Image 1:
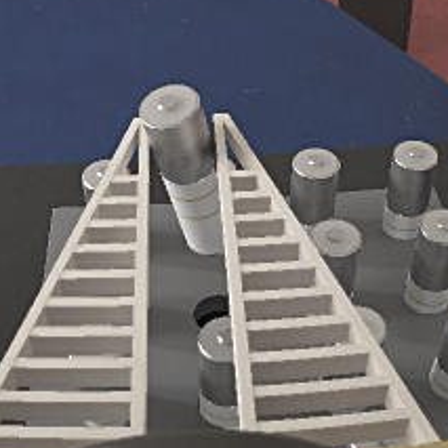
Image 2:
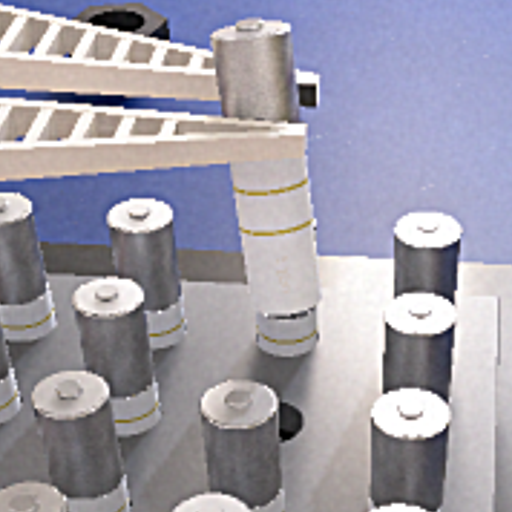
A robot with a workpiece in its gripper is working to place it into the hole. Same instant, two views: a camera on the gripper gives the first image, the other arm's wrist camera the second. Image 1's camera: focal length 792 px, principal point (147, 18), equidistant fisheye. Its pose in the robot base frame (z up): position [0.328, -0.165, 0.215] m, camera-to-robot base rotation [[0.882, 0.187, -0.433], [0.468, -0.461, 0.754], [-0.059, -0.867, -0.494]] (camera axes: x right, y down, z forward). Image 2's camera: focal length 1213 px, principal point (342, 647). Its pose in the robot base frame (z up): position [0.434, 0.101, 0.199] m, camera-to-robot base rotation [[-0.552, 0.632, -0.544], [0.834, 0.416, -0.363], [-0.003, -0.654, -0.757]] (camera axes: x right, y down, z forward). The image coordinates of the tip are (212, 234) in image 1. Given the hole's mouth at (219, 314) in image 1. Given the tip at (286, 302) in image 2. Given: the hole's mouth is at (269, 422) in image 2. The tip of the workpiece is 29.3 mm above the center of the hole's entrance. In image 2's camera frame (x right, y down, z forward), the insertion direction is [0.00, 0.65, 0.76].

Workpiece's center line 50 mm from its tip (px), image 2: (250, 29)
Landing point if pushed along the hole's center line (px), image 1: (212, 302)
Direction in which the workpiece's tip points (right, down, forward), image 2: [0.10, 0.79, 0.60]

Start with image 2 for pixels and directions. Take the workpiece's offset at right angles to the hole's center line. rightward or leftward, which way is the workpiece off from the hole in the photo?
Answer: rightward
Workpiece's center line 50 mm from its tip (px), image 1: (168, 104)
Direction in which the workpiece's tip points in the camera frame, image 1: [0.26, 0.77, 0.58]

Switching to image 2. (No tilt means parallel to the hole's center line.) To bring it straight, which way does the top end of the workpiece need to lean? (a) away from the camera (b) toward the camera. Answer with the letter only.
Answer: b

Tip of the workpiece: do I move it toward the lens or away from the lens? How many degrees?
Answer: Away from the lens, 12.6°
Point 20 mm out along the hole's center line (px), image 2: (265, 345)

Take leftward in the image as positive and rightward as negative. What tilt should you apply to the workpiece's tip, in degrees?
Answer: 4.9°

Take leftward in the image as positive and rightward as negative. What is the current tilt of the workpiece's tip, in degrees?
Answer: -4.9°

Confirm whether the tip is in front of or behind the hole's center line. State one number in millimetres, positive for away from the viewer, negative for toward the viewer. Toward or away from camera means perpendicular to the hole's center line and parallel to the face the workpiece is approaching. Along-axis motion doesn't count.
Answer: 0.7
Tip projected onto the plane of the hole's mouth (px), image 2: (291, 418)
